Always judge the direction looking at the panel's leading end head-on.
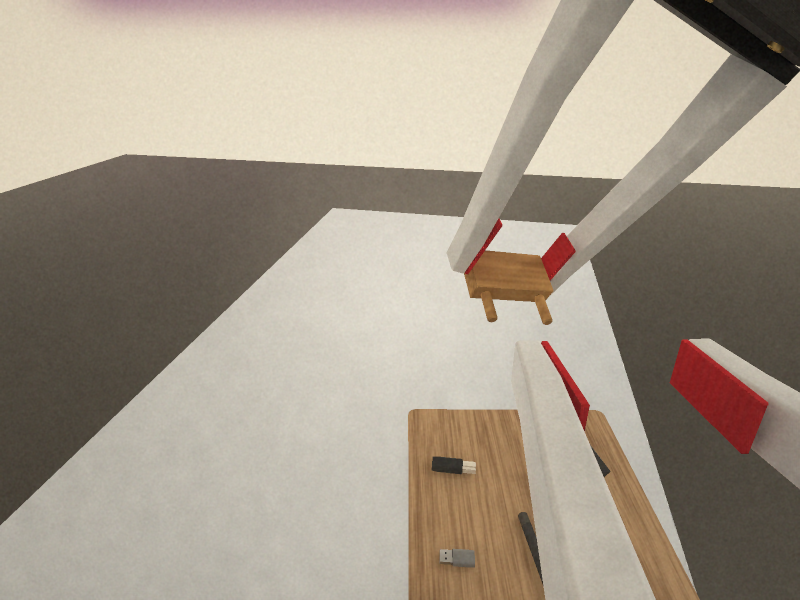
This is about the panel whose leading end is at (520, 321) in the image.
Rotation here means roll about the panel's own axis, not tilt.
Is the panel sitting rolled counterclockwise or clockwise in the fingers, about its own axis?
counterclockwise
